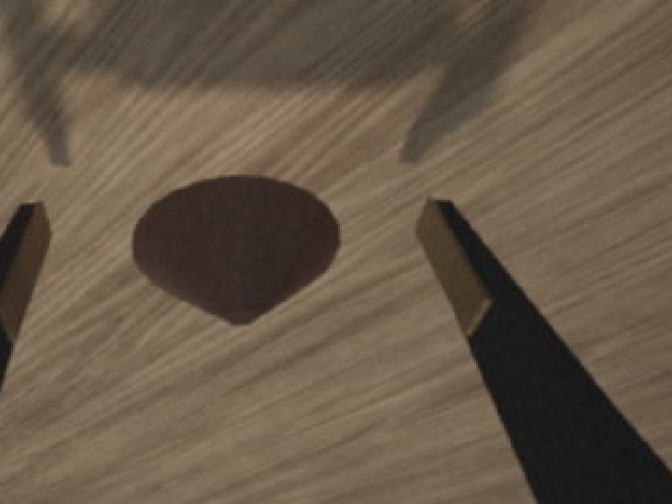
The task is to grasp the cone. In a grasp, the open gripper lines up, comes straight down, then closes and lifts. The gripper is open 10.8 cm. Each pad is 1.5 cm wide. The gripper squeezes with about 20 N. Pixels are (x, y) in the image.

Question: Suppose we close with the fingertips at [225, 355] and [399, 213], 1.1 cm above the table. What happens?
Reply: It slips out as the fingers close.
